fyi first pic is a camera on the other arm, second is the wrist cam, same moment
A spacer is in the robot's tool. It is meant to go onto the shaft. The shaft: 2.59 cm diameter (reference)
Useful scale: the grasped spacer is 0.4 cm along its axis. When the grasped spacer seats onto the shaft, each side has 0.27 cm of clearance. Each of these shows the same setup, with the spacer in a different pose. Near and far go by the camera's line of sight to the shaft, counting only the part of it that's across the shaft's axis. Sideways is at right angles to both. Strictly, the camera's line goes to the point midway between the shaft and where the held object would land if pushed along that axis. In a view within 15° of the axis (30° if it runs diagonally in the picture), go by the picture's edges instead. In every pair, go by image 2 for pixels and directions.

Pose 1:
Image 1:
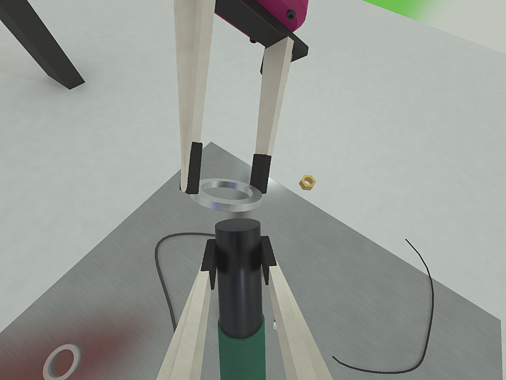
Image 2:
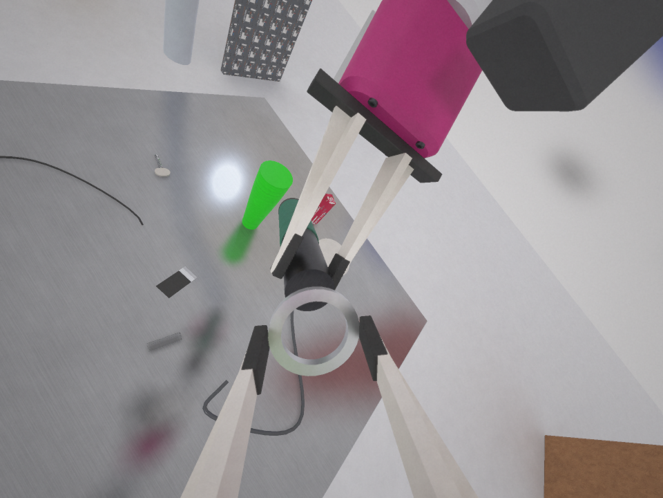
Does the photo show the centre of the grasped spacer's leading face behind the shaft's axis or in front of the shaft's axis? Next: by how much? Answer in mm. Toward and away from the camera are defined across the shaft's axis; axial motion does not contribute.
behind, 11.5 mm

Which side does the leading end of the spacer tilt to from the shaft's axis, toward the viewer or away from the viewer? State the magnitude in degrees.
away, 17°

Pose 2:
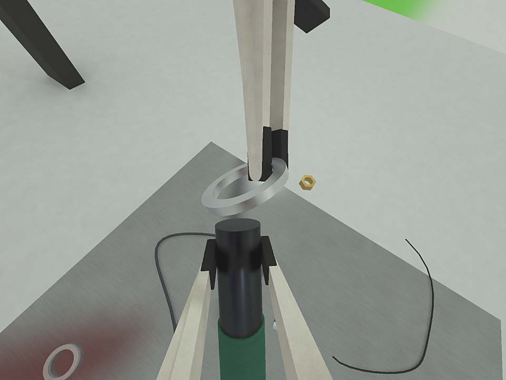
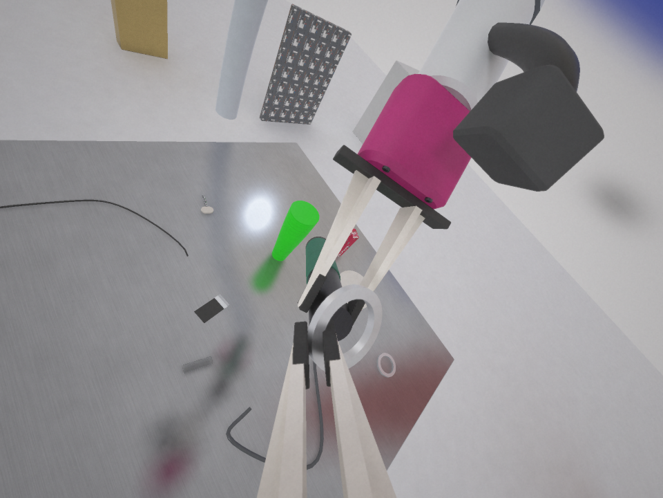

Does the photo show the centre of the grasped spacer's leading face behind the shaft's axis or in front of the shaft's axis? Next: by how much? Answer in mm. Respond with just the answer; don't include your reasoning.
in front, 14.2 mm

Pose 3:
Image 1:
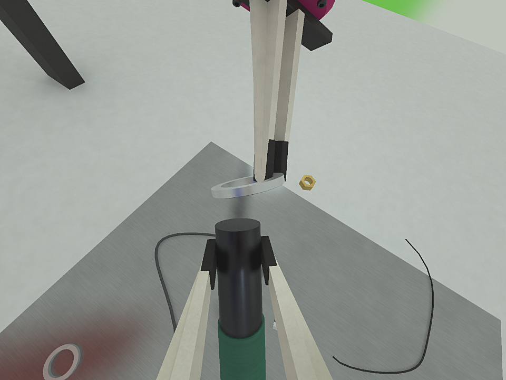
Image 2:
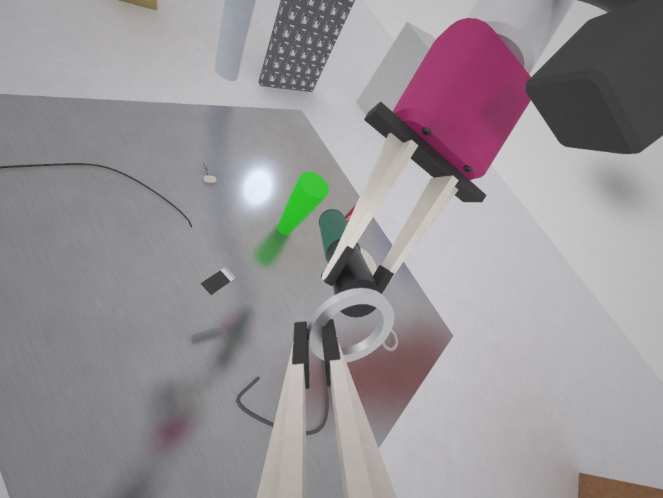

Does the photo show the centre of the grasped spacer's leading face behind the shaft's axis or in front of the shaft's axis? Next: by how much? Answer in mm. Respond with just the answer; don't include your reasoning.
in front, 2.6 mm

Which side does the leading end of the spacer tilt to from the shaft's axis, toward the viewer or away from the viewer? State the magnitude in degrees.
toward, 6°

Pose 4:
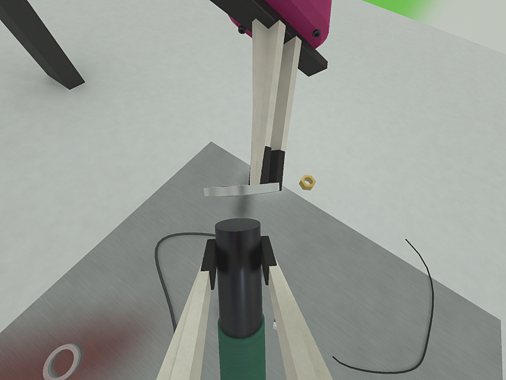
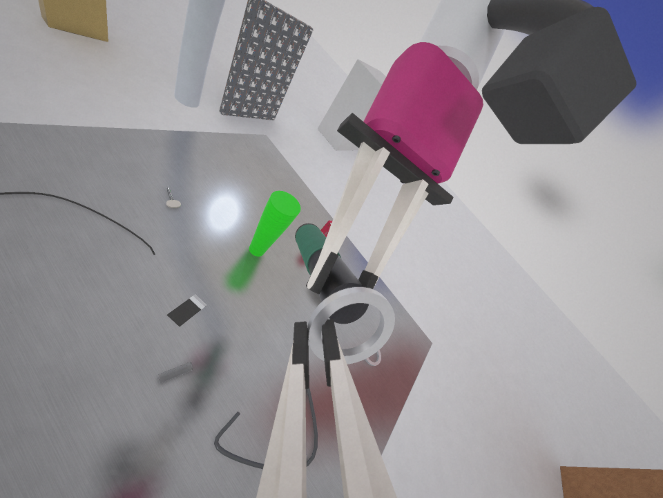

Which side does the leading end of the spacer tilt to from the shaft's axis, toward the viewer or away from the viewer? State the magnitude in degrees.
toward, 4°
